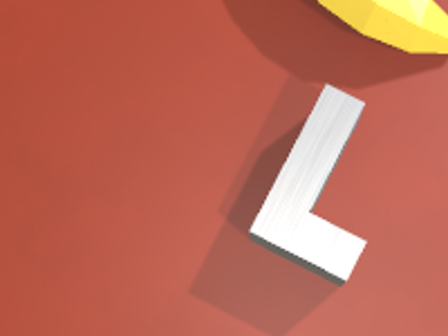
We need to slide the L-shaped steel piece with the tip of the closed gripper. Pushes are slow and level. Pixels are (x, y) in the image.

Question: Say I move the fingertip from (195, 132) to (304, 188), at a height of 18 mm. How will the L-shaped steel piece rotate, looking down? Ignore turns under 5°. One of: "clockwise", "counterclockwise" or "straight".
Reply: straight
